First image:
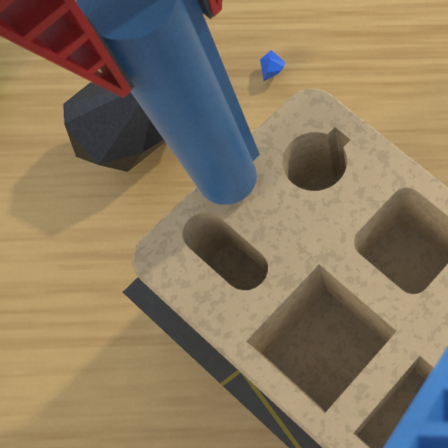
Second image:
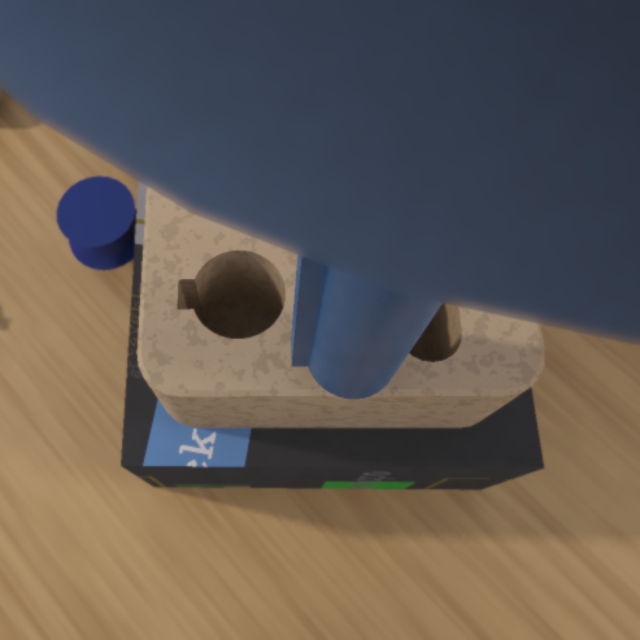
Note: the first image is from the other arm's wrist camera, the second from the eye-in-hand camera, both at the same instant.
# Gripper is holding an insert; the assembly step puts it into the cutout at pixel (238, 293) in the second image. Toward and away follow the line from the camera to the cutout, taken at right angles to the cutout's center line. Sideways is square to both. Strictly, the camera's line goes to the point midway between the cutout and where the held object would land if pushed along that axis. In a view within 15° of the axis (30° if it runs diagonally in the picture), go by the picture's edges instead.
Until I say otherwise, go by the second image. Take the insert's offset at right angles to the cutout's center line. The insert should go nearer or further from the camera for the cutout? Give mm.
Further, 14.4 mm.
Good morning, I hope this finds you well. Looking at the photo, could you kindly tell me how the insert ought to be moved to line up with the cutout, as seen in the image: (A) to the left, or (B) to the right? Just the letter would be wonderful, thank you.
A
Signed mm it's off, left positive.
-29.1 mm
